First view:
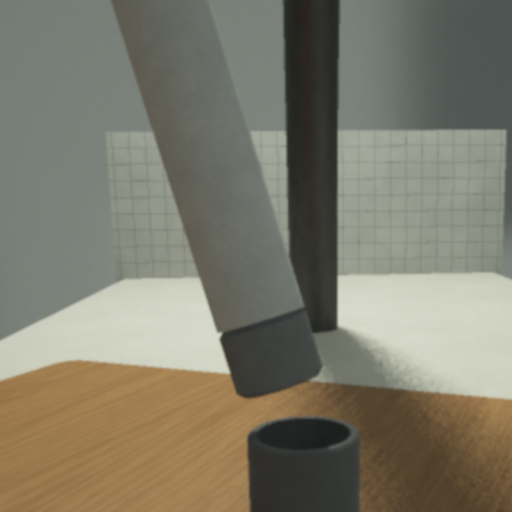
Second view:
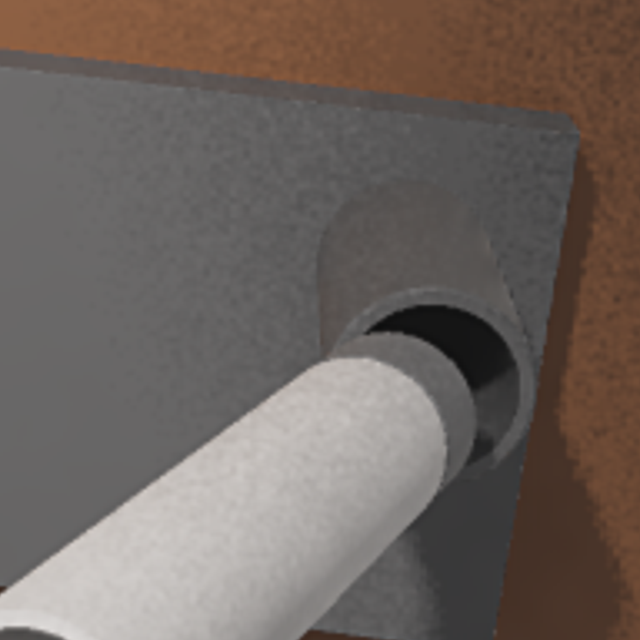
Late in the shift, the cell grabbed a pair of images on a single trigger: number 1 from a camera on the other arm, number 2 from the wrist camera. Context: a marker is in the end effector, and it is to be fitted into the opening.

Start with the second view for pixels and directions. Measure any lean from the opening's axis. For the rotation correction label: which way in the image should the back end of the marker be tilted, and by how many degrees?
Right, 17°
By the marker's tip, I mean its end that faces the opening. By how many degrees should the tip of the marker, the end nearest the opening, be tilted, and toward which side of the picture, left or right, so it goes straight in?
17° to the left
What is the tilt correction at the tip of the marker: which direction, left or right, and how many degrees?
Left, 17°
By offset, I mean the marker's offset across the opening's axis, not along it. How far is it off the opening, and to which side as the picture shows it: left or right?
4 mm to the left
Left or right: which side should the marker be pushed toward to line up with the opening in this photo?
right
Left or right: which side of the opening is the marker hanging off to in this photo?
left
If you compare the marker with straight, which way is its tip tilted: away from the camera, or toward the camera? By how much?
Away from the camera, 5 degrees
